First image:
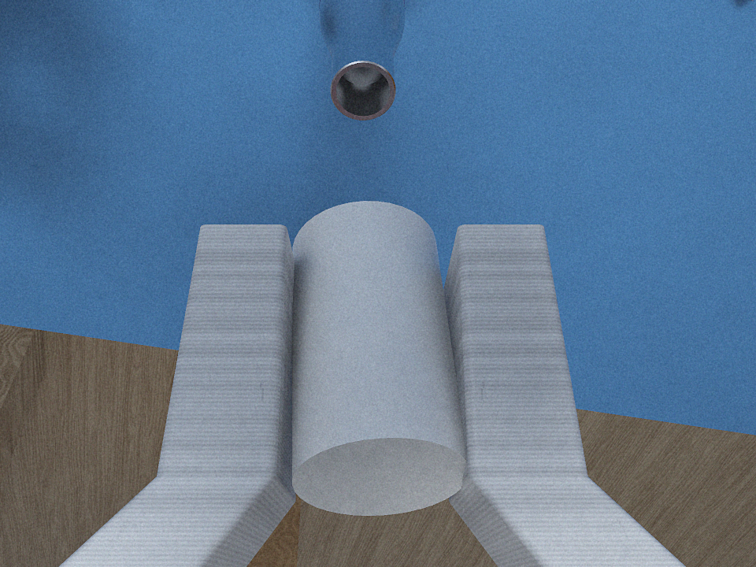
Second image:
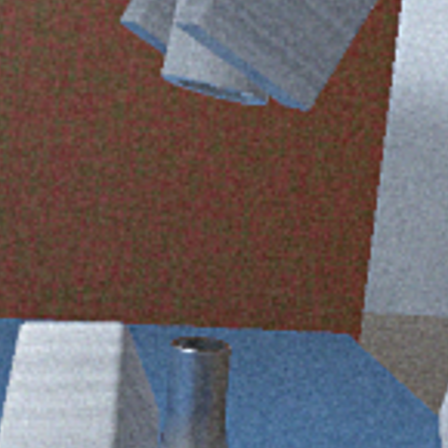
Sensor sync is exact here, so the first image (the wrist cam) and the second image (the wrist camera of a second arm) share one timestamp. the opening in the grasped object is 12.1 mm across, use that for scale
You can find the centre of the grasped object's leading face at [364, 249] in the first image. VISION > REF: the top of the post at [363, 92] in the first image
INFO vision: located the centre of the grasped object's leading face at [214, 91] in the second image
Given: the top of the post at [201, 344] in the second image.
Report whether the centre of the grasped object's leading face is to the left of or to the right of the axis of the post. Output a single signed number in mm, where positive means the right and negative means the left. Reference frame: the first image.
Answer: 0
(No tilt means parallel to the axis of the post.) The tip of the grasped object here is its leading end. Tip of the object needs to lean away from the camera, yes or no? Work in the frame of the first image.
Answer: Yes
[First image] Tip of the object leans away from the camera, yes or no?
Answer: No
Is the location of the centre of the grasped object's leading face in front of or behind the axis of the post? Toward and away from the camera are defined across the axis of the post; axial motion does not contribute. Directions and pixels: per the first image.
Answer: in front
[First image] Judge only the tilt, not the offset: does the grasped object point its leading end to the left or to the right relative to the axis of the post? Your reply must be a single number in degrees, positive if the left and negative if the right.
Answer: 3
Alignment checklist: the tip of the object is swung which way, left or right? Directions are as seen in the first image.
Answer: left
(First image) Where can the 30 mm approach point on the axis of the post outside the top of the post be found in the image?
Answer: [364, 204]
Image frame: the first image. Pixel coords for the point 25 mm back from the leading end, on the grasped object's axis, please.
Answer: [378, 443]
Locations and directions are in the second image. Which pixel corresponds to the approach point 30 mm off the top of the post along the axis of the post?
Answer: [215, 161]
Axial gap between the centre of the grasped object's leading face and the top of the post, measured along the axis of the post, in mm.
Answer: 41 mm
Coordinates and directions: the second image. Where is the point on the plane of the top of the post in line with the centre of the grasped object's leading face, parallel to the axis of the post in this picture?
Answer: [195, 344]
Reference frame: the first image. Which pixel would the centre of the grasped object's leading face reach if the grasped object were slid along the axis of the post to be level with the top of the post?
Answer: [362, 85]
